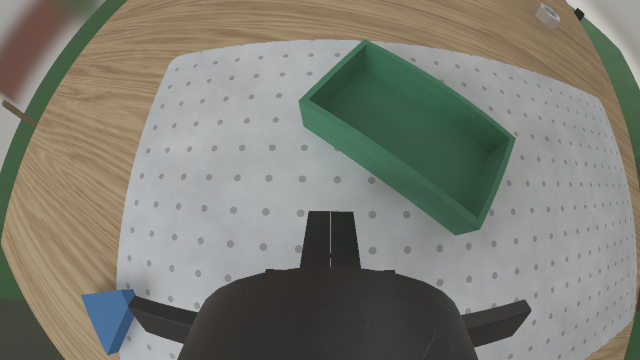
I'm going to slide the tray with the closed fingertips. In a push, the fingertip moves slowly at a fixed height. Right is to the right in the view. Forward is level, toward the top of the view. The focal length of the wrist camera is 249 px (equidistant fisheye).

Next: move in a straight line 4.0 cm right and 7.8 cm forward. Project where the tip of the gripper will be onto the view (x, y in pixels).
(393, 91)

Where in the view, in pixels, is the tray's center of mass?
(411, 132)

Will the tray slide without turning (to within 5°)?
No

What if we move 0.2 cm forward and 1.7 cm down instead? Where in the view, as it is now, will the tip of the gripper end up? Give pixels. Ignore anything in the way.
(330, 223)
